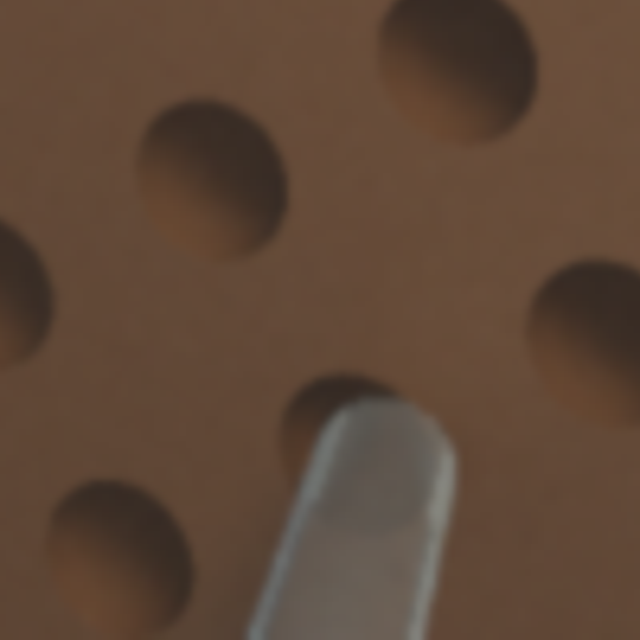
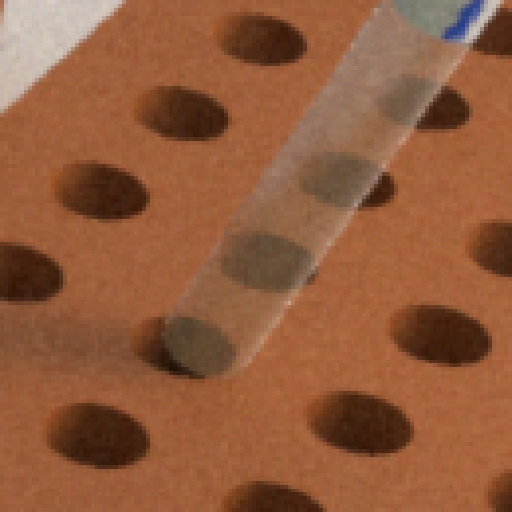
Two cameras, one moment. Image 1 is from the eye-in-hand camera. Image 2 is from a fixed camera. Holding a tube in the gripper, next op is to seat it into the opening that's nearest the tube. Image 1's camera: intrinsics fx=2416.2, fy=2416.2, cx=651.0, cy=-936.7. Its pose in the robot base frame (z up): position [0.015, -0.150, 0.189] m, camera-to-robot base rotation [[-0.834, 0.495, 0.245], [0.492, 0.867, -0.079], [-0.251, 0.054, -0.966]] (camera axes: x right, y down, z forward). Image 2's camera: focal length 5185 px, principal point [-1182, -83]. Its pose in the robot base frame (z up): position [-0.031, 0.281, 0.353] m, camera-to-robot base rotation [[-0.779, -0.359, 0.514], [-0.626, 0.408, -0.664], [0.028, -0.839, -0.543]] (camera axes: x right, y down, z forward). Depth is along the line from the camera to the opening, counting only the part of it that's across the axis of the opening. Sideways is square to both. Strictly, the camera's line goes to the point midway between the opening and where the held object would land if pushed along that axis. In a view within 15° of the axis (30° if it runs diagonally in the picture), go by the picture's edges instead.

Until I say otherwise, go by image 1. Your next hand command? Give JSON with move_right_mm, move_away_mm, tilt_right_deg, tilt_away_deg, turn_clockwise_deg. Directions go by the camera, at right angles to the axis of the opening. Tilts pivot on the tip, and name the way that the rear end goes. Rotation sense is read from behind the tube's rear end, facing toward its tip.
{"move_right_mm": -1.7, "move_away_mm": 1.4, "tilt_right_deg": -6, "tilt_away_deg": 16, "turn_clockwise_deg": 0}
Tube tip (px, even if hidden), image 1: [384, 468]
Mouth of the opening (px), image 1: [356, 454]
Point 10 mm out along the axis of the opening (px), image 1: [287, 569]
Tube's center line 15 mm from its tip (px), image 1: [347, 601]
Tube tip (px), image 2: [201, 349]
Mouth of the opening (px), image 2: [182, 346]
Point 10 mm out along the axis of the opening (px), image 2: [201, 260]
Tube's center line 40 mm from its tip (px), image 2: [409, 46]
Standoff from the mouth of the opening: 1.2 mm
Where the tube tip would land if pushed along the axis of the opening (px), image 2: [199, 359]
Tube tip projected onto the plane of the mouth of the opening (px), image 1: [392, 454]
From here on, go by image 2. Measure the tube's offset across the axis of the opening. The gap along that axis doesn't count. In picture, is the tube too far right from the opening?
Yes
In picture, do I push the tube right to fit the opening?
No
